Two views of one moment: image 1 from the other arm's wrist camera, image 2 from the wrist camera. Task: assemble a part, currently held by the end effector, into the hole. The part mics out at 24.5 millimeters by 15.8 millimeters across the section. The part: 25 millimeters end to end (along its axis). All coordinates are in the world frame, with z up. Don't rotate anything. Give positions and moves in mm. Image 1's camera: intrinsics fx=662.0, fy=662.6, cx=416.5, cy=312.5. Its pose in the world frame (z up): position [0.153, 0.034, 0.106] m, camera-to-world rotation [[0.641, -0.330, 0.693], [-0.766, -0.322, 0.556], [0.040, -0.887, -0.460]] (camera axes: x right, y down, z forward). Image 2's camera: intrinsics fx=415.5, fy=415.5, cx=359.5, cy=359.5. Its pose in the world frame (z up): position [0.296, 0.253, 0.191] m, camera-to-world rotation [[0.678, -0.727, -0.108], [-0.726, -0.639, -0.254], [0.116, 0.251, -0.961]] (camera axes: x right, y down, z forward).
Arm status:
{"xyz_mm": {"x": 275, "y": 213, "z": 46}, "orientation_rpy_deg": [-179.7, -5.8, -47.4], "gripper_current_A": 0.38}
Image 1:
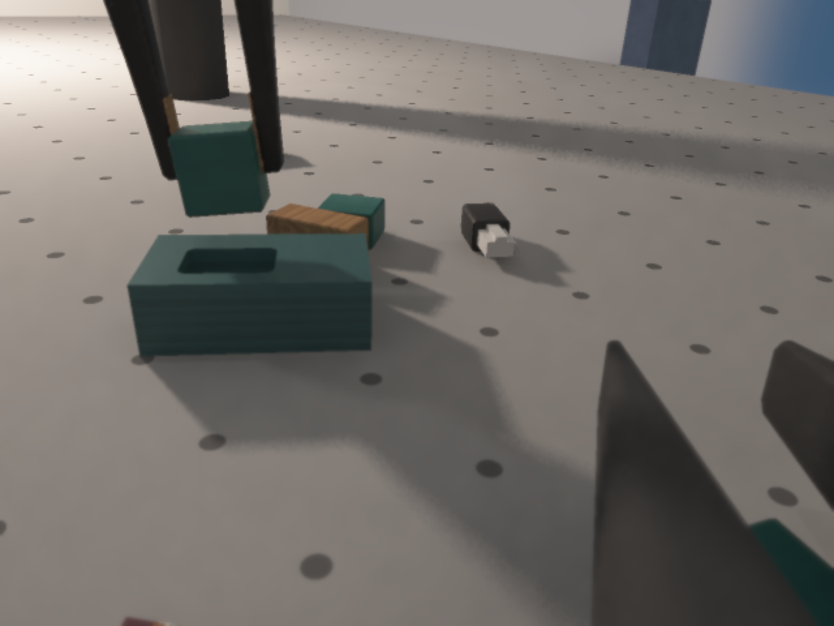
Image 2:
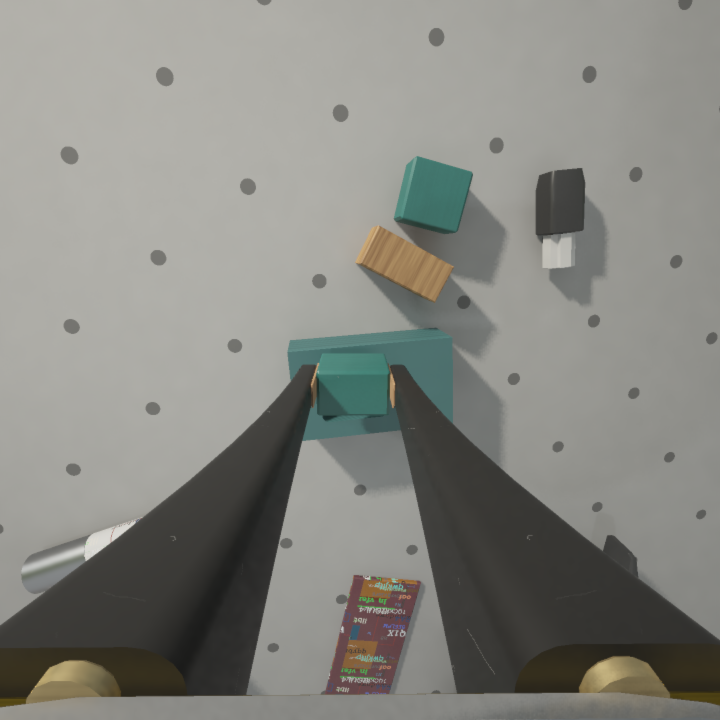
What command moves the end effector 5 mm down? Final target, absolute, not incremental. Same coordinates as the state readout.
{"x": 275, "y": 213, "z": 41}
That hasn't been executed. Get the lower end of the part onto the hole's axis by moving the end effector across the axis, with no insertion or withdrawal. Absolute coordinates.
{"x": 265, "y": 202, "z": 46}
